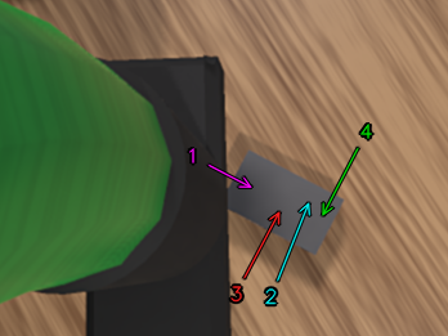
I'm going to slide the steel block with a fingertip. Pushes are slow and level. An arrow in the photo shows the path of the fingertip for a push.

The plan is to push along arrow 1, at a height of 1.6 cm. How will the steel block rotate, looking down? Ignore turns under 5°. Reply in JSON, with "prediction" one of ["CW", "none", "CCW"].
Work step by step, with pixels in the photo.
The push goes from (208, 165) to (250, 187).
In the photo, it goes mostly right.
The center of mass is at (282, 203).
The push's line passes through the center of mass.
Pushing right, through the center of mass, slides it with almost no turn.
Answer: {"prediction": "none"}
